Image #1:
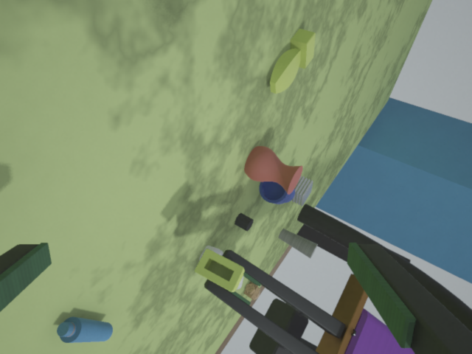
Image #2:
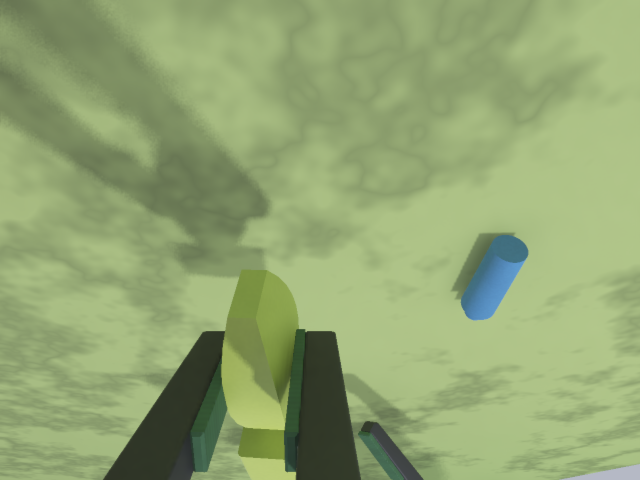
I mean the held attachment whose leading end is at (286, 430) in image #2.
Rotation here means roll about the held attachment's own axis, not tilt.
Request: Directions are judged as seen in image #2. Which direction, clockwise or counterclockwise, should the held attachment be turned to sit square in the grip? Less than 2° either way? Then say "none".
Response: Counterclockwise
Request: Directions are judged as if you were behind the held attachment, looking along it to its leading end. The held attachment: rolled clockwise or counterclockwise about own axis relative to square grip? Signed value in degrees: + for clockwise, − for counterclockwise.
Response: 4.8
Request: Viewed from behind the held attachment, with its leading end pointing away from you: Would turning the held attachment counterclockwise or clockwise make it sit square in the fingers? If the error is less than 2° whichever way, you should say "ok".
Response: Counterclockwise
